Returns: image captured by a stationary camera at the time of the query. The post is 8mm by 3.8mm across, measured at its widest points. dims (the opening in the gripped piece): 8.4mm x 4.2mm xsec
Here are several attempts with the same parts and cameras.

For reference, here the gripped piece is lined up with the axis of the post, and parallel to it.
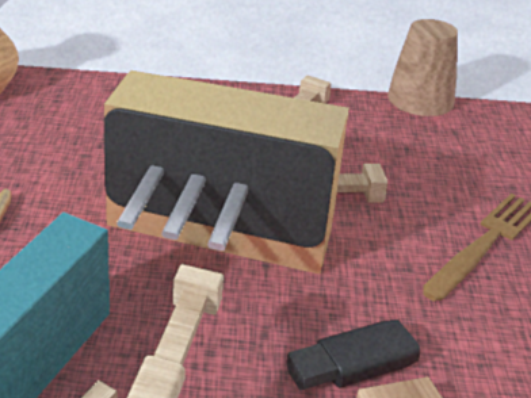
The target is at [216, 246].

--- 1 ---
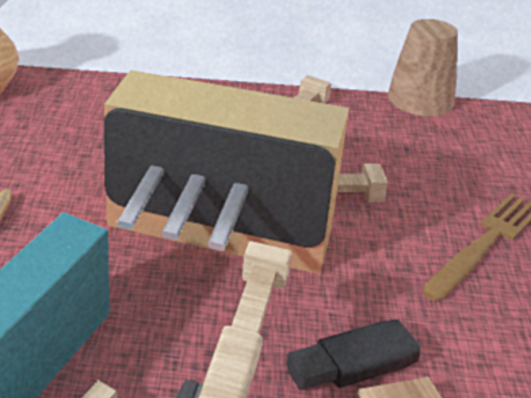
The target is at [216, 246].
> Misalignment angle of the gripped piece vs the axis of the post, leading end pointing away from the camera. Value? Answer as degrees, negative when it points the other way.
0
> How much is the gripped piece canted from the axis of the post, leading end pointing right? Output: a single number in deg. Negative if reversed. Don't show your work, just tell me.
0

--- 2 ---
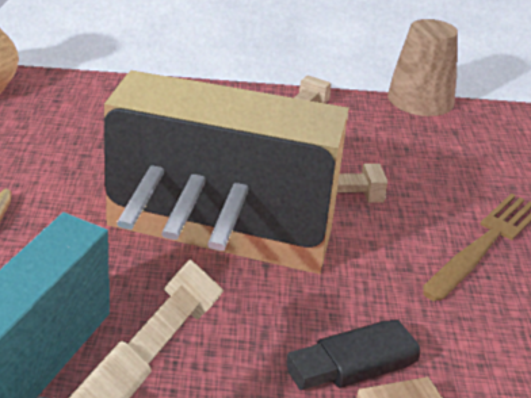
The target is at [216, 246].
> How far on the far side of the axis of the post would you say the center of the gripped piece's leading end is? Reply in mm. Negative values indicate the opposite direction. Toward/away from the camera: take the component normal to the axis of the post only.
-2.3
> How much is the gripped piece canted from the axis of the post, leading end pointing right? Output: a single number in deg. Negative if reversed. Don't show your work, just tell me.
14

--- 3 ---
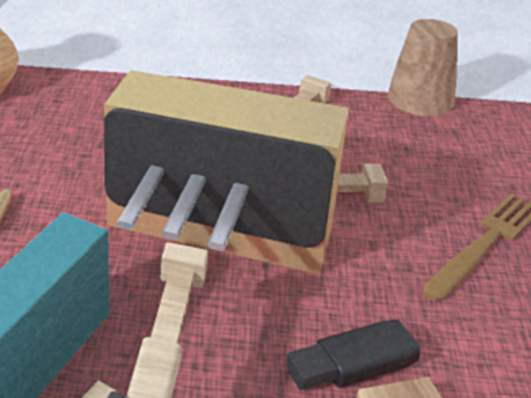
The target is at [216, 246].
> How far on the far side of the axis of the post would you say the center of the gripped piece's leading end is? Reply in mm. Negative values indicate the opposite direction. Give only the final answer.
5.0
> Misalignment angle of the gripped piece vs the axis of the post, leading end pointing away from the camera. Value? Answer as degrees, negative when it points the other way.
-4
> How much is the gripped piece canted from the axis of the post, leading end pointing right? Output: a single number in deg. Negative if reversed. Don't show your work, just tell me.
-7

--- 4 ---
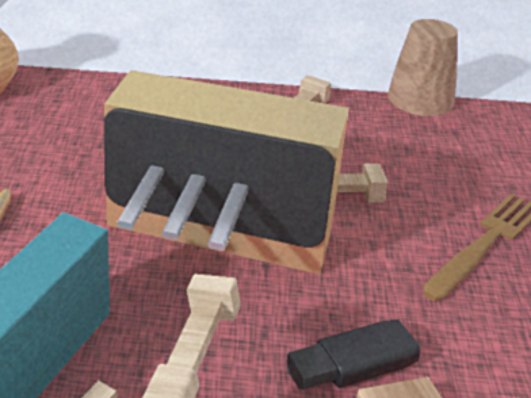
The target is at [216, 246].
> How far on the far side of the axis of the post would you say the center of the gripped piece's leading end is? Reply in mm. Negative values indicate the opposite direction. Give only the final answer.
-2.5
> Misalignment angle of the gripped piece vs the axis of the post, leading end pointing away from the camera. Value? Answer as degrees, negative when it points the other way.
0
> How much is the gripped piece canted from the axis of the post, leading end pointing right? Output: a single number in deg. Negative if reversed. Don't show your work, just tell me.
2
